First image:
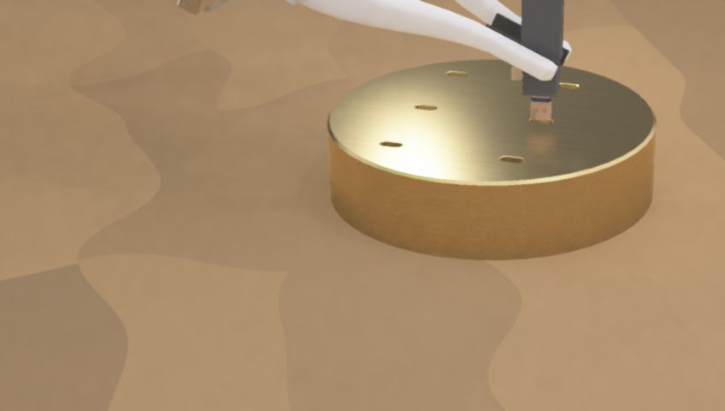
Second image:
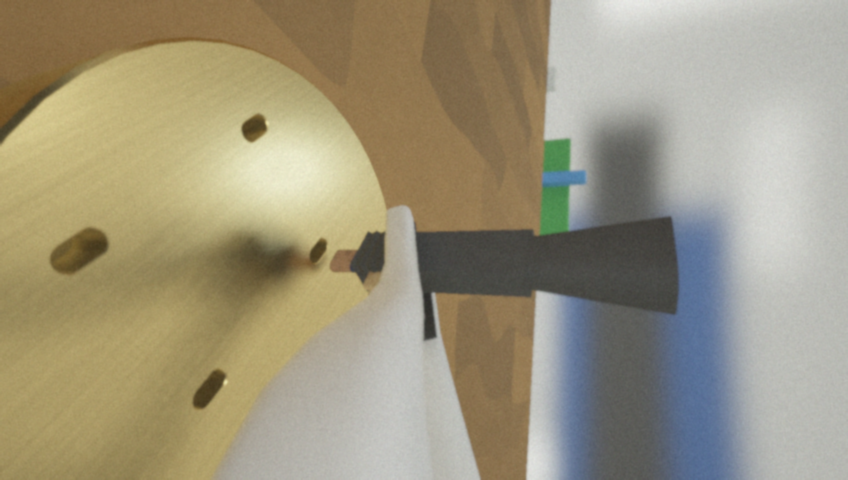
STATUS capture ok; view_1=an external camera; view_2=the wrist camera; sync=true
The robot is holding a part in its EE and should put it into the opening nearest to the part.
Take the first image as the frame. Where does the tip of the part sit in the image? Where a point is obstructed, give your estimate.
(540, 118)
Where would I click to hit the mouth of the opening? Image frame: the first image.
(541, 120)
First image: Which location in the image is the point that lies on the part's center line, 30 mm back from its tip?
(542, 14)
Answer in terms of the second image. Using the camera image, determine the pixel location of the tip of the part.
(335, 260)
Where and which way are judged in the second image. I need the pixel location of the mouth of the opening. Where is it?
(319, 250)
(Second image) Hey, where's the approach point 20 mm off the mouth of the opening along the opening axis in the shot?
(401, 251)
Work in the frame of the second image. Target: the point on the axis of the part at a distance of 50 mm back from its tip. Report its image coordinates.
(577, 263)
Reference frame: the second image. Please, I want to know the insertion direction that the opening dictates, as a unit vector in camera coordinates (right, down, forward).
[-0.91, 0.01, 0.41]
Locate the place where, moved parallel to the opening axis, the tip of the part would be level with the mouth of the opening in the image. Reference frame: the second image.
(327, 260)
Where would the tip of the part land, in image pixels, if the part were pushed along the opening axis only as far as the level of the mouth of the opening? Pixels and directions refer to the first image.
(540, 125)
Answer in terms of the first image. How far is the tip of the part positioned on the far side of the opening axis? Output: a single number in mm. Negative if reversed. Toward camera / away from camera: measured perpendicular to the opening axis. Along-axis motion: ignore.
-3.7
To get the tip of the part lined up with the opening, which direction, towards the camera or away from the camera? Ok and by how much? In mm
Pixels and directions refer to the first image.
away, 3.7 mm
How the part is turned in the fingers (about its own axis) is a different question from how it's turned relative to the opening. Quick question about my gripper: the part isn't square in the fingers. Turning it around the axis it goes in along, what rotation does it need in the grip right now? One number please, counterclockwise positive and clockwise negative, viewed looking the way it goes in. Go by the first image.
-7°
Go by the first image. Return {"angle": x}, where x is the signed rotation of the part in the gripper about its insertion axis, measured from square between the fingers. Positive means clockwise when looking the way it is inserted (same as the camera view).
{"angle": -7}
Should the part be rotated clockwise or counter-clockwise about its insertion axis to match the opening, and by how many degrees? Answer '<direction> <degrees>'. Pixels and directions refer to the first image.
clockwise 7
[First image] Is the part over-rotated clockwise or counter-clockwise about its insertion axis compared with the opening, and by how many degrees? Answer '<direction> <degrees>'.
counter-clockwise 7
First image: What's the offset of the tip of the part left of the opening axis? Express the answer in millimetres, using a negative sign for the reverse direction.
0.1
